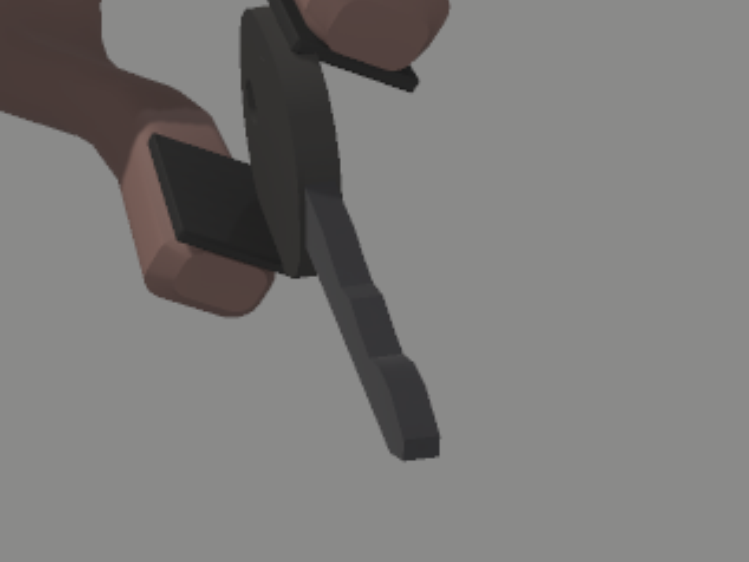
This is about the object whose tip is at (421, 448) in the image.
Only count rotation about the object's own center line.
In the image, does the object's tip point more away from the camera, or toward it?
Toward
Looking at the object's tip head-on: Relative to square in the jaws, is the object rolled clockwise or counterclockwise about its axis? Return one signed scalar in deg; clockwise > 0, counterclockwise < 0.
-30.7
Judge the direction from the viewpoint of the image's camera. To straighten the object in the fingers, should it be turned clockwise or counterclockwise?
Clockwise
